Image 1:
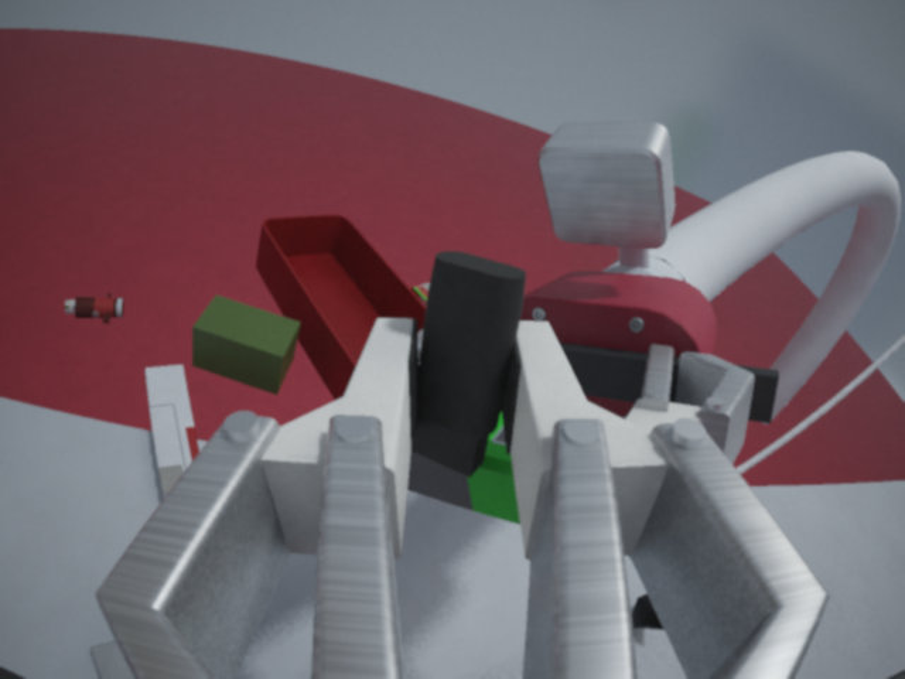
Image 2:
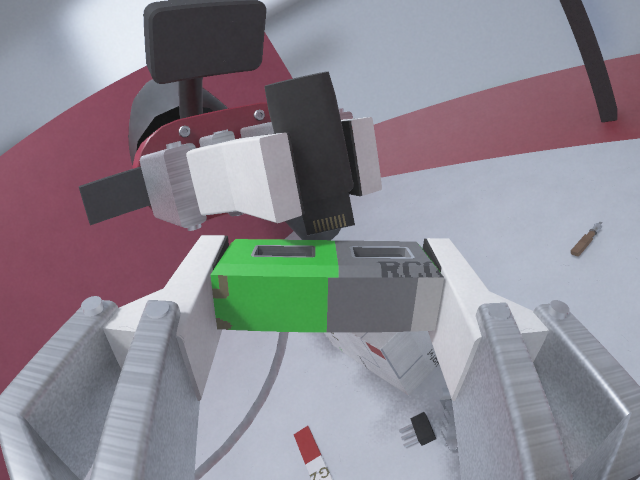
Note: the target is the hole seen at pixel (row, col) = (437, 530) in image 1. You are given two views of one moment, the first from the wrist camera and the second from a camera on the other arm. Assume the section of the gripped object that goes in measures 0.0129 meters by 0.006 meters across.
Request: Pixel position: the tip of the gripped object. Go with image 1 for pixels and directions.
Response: (448,458)

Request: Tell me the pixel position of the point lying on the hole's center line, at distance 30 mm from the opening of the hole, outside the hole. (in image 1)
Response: (518,305)

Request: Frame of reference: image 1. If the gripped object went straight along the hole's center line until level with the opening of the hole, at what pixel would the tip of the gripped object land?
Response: (449,466)

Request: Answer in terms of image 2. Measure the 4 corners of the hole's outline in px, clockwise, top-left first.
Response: (258,246), (312,246), (312,256), (253,255)

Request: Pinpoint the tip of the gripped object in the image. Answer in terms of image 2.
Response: (330,226)

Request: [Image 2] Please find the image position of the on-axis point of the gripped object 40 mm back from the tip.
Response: (296,78)

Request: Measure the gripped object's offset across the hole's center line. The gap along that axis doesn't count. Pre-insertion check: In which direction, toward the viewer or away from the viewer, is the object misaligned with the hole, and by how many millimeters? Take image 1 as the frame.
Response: Toward the viewer, 6 mm

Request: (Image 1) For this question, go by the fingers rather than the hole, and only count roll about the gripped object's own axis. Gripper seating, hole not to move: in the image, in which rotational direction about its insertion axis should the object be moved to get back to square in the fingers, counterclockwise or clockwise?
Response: Counterclockwise

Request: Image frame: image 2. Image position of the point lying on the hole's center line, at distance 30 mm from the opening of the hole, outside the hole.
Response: (283,121)

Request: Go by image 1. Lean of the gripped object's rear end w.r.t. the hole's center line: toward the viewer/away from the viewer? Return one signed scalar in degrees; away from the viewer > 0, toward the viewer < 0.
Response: +1

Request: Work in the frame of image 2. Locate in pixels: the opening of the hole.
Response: (283,251)

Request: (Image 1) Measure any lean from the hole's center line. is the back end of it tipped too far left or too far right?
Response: right

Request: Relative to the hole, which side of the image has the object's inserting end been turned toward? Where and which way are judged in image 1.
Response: Left

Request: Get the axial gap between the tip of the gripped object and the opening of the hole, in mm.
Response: 2 mm

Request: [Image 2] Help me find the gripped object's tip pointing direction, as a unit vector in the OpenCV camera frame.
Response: [0.21, 0.86, 0.47]

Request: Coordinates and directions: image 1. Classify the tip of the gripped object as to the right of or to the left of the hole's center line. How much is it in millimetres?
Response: Left, 17 mm

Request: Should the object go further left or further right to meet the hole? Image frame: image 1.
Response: right

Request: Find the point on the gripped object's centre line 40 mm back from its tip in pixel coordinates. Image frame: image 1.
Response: (480,263)

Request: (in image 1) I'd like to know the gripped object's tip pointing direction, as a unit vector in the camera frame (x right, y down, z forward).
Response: [-0.14, 0.90, 0.42]

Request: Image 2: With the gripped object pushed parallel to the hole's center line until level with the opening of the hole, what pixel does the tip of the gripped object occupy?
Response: (330,233)

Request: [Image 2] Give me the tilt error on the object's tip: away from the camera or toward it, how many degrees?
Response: Away from the camera, 9°

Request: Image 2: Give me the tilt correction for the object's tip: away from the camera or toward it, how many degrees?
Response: Toward the camera, 9°
